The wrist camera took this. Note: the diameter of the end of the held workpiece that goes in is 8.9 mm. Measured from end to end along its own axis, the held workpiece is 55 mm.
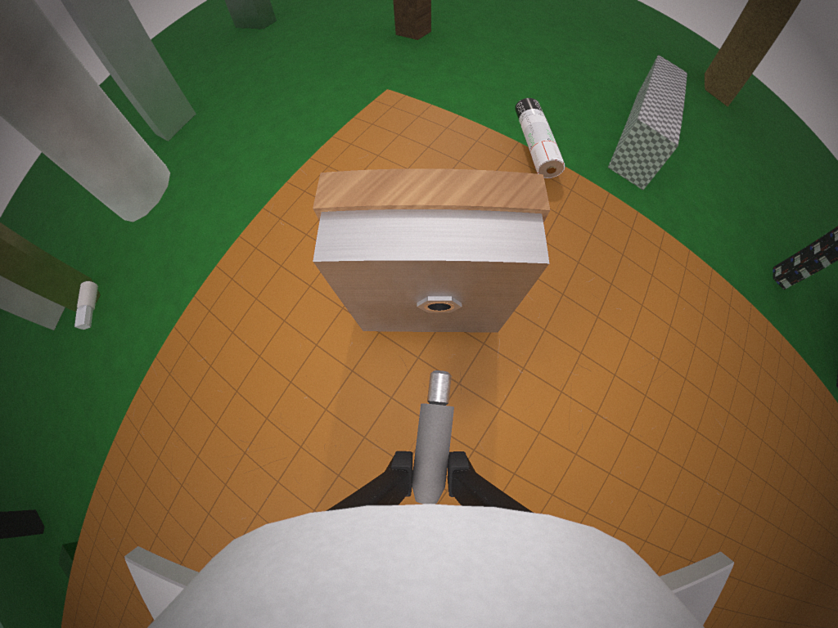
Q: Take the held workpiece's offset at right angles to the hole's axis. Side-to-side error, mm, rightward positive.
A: 0.8 mm
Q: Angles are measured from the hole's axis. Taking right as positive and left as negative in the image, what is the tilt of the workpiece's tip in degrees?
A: 5.9°
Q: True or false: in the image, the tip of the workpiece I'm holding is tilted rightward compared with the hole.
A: True
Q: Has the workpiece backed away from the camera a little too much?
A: Yes
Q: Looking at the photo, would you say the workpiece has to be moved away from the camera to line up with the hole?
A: No
